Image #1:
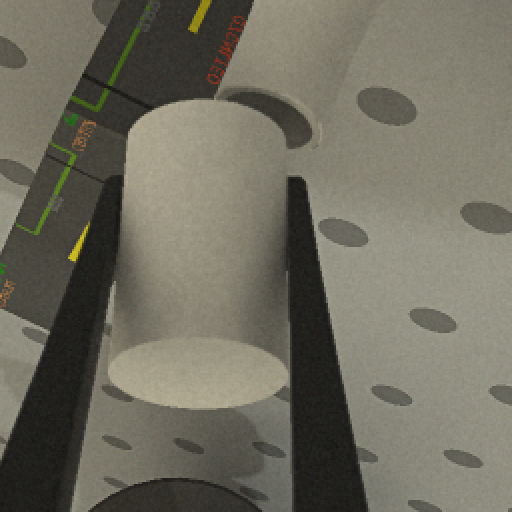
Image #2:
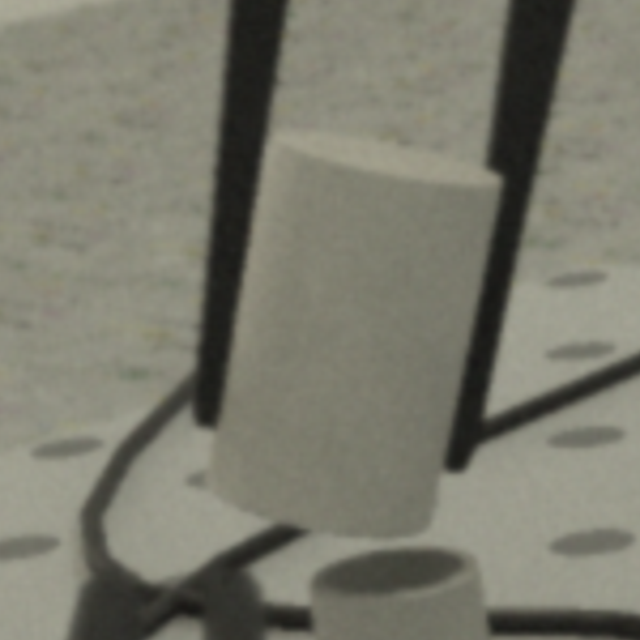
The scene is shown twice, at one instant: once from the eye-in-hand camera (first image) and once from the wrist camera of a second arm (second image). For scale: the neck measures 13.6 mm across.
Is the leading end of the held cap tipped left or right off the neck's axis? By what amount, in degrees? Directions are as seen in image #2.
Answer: 18° left
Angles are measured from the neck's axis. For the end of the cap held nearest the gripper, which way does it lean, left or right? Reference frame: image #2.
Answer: right
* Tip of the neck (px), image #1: [267, 121]
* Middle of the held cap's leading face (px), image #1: [207, 143]
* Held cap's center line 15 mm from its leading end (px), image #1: [202, 260]
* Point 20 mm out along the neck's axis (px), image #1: [207, 268]
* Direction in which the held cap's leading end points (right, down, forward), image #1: [0.00, -0.80, 0.60]
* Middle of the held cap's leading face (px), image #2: [317, 504]
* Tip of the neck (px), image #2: [393, 571]
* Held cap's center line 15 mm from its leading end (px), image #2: [354, 319]
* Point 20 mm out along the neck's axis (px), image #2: [362, 324]
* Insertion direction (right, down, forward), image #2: [0.12, 0.97, 0.20]
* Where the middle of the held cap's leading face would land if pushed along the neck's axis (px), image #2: [326, 575]
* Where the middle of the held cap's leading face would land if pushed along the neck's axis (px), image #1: [224, 103]
